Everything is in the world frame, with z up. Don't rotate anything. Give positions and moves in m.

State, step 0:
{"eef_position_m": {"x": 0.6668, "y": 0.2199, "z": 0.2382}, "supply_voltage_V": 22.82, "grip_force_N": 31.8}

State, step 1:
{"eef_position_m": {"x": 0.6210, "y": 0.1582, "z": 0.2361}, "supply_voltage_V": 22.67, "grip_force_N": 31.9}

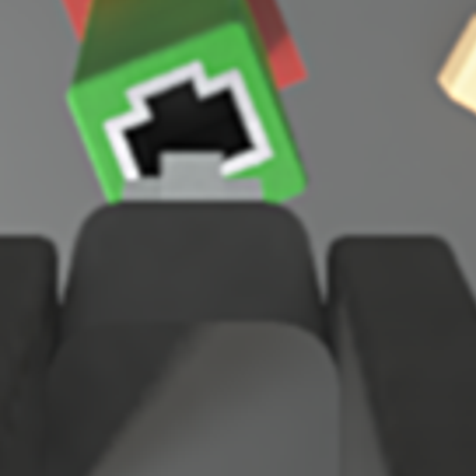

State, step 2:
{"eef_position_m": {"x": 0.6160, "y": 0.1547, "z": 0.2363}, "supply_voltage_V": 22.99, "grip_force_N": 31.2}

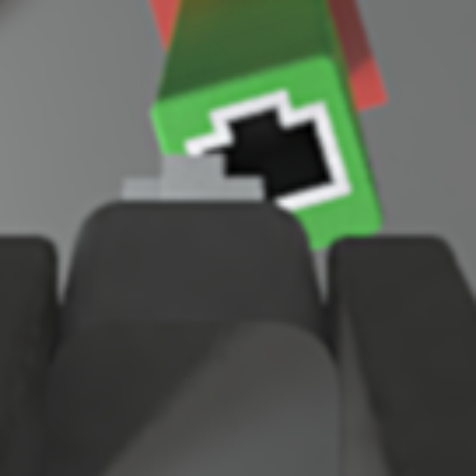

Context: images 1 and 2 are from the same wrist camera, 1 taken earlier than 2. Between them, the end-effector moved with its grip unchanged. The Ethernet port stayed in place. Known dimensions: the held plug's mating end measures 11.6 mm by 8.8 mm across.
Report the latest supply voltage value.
22.99 V
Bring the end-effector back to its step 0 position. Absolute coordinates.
{"x": 0.6668, "y": 0.2199, "z": 0.2382}
